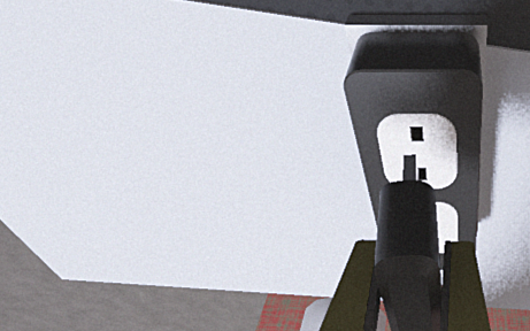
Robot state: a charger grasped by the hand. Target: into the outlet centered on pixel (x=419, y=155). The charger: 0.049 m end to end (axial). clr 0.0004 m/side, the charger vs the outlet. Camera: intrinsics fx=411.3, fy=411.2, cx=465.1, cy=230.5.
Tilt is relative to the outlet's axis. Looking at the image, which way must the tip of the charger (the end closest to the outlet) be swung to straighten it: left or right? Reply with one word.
right
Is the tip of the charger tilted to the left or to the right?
The tip is tilted to the left.
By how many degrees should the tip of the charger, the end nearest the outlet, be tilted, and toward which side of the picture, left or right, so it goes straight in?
3.6° to the right
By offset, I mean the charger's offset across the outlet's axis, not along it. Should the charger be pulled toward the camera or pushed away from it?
pushed
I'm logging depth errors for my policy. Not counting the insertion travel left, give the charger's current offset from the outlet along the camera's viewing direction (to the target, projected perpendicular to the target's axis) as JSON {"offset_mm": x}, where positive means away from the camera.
{"offset_mm": -20.7}
